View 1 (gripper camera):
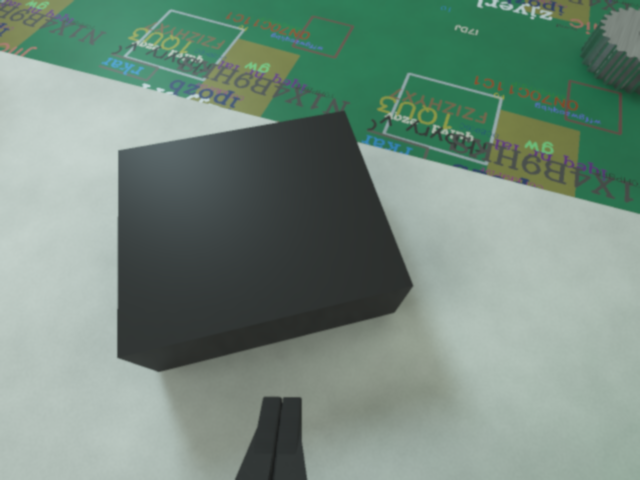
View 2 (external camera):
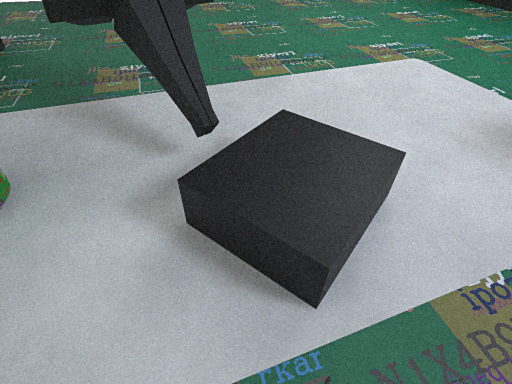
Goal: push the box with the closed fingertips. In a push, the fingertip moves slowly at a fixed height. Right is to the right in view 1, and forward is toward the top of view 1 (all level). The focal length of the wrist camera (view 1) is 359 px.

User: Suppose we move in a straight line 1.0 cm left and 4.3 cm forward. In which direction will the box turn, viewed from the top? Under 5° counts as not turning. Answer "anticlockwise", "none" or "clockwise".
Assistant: none

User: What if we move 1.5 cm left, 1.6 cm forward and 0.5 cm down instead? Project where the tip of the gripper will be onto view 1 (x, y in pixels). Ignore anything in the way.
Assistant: (242, 367)

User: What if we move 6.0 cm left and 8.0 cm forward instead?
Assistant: (145, 201)

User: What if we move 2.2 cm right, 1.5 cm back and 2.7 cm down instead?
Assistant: (349, 469)

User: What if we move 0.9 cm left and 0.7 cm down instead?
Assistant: (258, 419)

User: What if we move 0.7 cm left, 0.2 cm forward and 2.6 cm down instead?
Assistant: (269, 415)
